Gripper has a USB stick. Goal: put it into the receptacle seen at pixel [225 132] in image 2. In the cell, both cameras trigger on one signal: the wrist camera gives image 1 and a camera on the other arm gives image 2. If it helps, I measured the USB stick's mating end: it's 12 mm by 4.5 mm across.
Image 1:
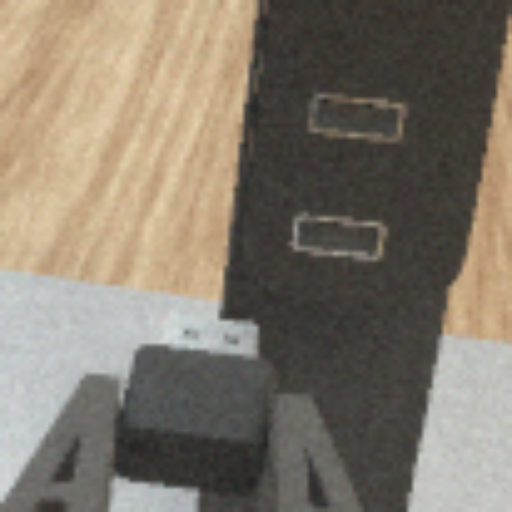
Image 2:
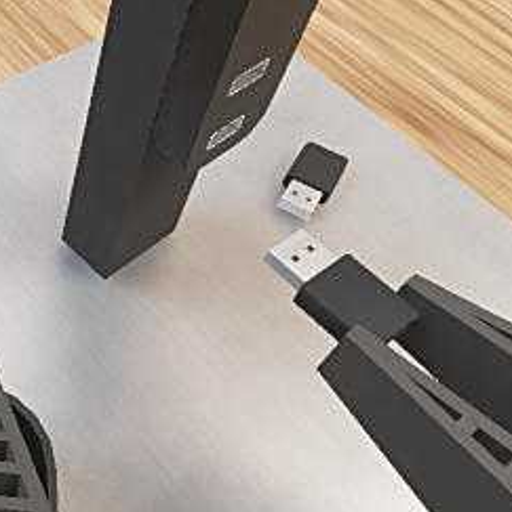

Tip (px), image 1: (212, 332)
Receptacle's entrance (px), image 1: (338, 236)
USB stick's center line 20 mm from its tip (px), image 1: (198, 406)
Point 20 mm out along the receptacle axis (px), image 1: (343, 298)
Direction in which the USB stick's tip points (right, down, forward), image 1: [0.07, -0.42, 0.91]
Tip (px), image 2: (281, 244)
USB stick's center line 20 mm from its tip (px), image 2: (346, 299)
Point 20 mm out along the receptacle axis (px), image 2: (283, 177)
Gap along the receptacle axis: 33.9 mm
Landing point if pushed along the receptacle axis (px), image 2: (180, 161)
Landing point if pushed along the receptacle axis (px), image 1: (219, 223)

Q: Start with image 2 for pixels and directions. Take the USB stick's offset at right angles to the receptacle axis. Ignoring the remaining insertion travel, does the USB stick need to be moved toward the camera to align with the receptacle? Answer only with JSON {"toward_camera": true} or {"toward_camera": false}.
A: {"toward_camera": false}

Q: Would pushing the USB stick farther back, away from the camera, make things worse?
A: No

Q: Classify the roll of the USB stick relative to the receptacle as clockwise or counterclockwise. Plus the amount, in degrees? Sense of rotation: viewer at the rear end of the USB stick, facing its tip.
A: 0 deg

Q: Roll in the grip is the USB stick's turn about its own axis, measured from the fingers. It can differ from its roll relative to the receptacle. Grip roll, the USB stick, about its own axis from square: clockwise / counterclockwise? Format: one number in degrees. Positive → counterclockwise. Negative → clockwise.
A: 0

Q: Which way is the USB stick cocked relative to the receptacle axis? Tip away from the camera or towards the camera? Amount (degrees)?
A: 4 deg away
